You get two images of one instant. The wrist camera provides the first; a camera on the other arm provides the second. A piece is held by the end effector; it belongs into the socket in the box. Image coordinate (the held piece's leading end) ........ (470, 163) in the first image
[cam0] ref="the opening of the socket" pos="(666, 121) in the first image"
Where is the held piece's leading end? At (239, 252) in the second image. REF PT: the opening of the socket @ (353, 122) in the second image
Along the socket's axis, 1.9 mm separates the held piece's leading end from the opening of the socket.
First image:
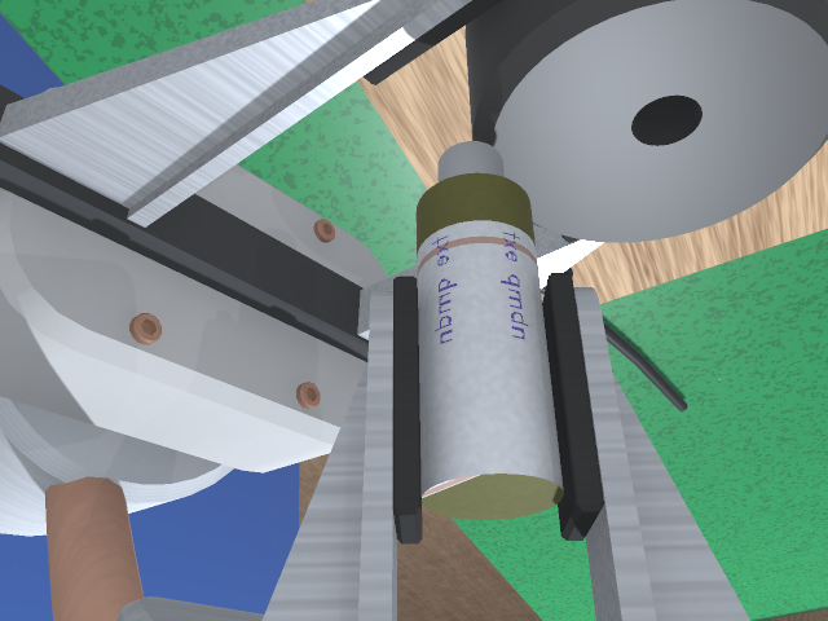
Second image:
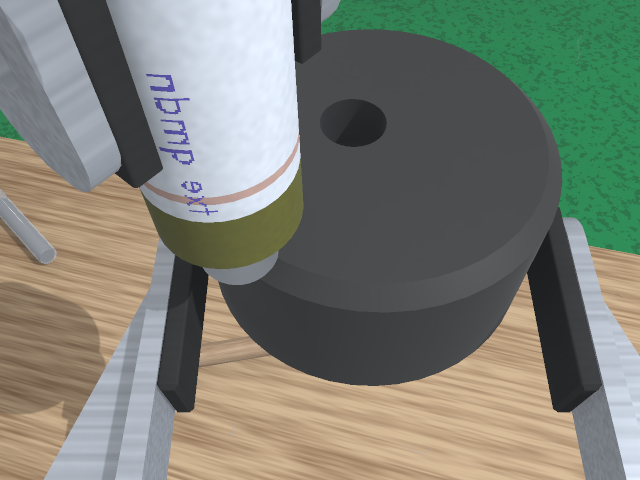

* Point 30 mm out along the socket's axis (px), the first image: (724, 357)
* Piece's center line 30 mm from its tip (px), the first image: (485, 400)
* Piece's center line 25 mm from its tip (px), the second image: (188, 24)
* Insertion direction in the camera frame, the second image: [0.01, 0.56, 0.83]
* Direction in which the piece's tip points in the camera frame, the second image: [0.01, 0.56, 0.83]
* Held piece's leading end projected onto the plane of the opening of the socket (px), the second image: (242, 263)
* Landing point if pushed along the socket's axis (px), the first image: (469, 150)
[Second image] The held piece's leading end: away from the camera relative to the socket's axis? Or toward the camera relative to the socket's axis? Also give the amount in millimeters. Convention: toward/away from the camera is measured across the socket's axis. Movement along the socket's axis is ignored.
Toward, 18.3 mm
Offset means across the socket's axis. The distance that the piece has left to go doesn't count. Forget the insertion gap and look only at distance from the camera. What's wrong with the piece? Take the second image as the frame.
Too close to the camera.
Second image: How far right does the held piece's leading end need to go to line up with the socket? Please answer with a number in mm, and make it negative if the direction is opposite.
12.6
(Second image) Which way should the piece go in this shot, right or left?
It should go right.
